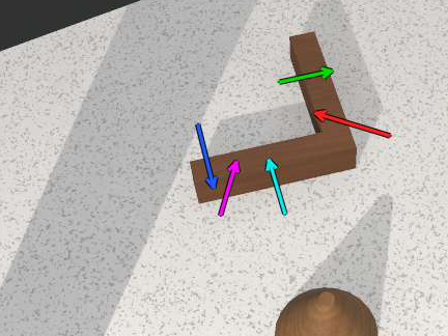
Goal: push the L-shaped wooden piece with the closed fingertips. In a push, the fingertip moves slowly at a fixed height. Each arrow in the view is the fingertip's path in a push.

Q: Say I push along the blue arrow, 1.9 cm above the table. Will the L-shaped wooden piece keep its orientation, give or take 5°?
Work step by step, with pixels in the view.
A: The push goes from (197, 125) to (213, 186).
In the view, it goes mostly down.
The center of mass is at (294, 130).
The push's line passes left of the center of mass.
Pushing down, left of the center of mass, turns it counterclockwise.
Answer: No
